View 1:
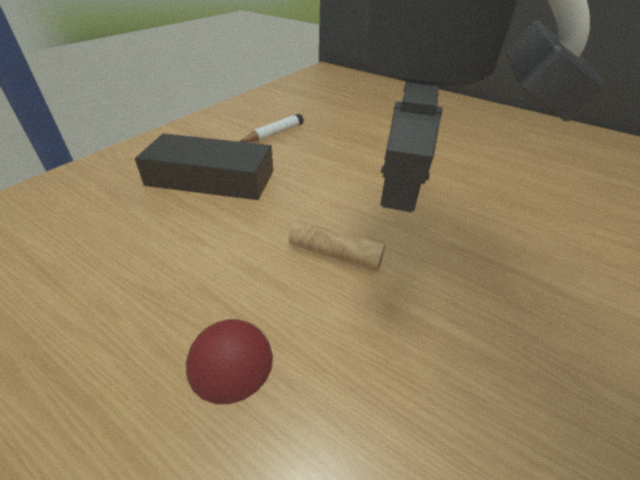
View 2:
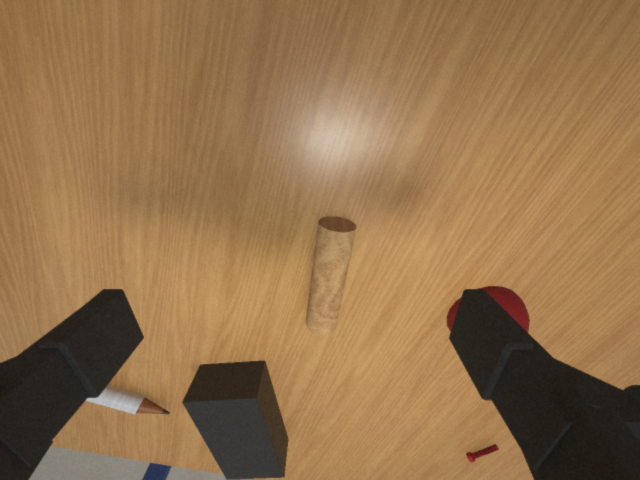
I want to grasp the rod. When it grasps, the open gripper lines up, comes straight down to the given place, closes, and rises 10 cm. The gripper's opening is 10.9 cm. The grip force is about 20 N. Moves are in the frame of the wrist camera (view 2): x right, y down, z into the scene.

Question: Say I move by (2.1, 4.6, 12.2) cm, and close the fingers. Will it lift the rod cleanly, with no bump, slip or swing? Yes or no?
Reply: Yes

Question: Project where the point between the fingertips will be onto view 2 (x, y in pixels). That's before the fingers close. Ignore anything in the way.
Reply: (335, 328)

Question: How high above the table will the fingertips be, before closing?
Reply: 1.1 cm

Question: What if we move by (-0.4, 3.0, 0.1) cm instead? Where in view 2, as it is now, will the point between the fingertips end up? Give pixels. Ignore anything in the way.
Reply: (282, 398)

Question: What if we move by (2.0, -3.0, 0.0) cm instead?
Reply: (352, 225)

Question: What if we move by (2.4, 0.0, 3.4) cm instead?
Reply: (352, 292)

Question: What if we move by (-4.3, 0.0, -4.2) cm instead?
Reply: (28, 381)
